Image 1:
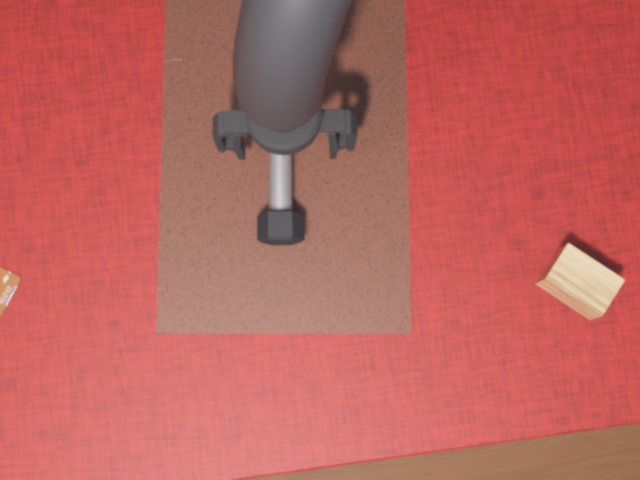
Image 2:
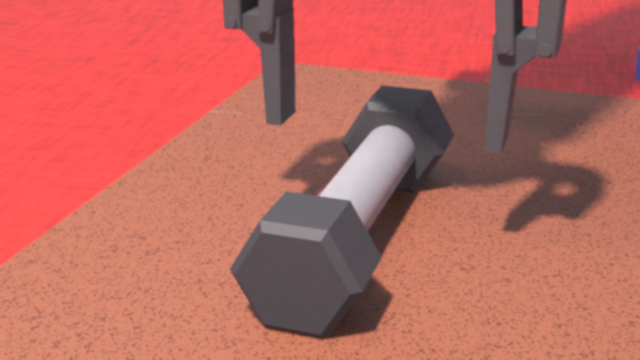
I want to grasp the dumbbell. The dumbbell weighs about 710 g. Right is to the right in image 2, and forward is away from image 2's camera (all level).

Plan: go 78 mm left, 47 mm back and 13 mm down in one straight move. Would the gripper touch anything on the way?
Yes
